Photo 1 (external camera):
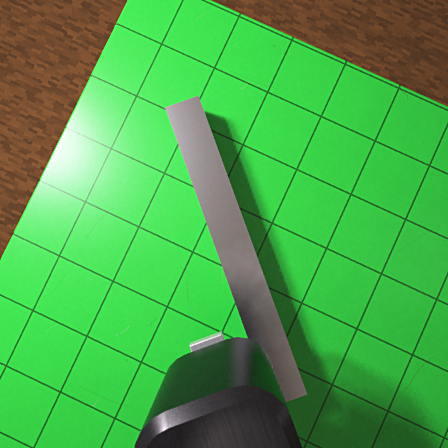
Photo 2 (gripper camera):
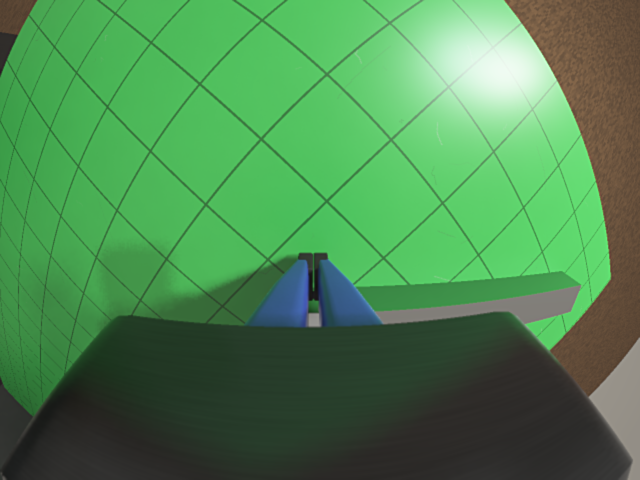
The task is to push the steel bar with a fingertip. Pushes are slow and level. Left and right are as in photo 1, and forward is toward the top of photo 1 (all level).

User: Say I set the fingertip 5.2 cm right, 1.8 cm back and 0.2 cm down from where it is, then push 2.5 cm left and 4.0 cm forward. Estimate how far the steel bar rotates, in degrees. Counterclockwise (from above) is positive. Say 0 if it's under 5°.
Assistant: 0
